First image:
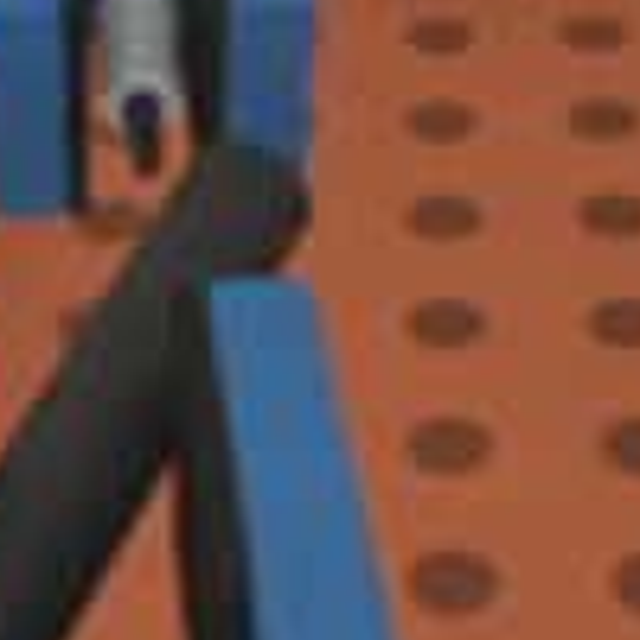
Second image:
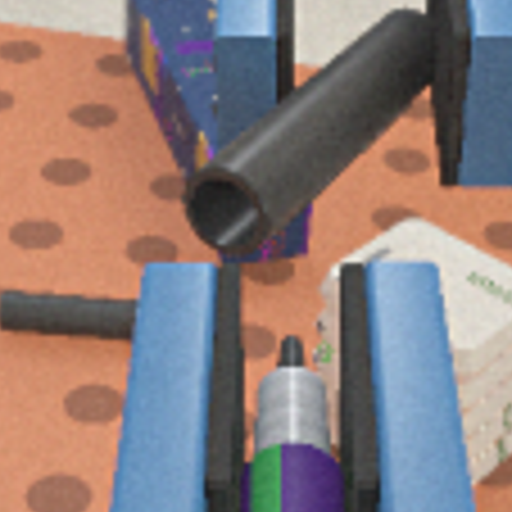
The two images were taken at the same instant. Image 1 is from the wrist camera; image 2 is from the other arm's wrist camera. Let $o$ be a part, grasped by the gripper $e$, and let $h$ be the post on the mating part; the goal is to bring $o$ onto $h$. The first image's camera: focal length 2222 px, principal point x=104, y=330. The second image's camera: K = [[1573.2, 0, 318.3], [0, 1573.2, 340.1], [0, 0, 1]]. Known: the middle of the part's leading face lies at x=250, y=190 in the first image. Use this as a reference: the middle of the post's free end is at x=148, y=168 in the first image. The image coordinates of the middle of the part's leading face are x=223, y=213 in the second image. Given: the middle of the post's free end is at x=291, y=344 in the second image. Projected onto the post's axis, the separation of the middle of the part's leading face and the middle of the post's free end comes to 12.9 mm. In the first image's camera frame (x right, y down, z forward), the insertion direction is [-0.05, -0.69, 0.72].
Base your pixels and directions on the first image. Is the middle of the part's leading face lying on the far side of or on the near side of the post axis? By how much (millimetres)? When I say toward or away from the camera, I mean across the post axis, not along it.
7.3 mm to the near side
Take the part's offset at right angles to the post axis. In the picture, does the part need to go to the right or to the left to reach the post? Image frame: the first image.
It needs to go to the left.
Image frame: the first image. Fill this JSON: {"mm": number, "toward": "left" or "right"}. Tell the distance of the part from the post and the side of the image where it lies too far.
{"mm": 8.0, "toward": "right"}
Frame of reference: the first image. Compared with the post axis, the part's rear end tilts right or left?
left
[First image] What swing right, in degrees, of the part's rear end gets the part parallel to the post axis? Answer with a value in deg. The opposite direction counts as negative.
27.0
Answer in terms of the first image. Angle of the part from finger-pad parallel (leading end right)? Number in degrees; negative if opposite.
27.1
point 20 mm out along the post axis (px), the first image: x=164, y=330
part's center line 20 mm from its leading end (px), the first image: x=148, y=357
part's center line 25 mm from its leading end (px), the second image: x=325, y=122
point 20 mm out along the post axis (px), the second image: x=290, y=243
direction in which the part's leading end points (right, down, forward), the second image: [-0.44, 0.49, -0.75]
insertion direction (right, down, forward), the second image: [0.02, 0.57, -0.82]
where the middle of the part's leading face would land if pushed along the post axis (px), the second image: x=219, y=277
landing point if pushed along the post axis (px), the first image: x=235, y=90
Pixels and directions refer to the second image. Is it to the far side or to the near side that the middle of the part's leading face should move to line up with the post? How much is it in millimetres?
7.8 mm to the far side
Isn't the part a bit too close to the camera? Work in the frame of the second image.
Yes
